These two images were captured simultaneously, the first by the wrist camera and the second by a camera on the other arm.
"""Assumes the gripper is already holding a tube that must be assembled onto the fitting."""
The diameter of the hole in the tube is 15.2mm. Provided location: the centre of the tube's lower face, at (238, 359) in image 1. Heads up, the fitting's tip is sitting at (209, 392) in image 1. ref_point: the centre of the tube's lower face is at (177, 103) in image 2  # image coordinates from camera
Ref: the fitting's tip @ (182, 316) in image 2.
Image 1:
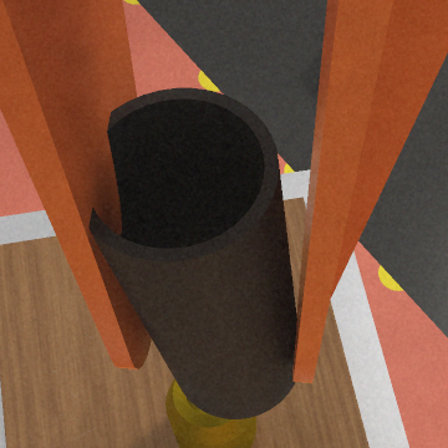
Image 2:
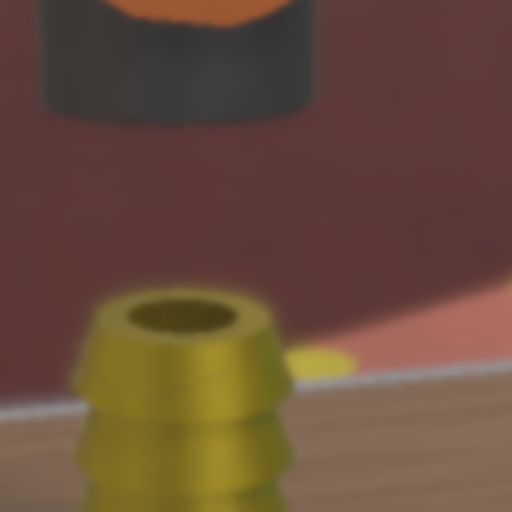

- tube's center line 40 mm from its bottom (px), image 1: (182, 190)
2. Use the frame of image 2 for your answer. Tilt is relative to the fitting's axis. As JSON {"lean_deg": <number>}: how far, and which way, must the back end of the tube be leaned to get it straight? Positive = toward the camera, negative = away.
{"lean_deg": 5.6}
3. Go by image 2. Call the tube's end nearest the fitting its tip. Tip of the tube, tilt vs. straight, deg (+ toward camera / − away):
5.6°
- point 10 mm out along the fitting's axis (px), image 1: (205, 369)
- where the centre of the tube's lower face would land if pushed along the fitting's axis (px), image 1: (240, 396)
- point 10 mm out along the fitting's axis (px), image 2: (182, 169)
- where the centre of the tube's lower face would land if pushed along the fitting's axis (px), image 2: (178, 340)
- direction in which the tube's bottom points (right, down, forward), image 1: [0.03, 0.36, 0.93]
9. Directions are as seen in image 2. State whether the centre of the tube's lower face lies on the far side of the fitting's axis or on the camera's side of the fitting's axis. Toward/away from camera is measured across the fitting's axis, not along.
camera's side
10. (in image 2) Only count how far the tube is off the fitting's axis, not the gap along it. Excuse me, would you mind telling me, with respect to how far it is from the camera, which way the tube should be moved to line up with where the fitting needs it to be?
Farther from the camera
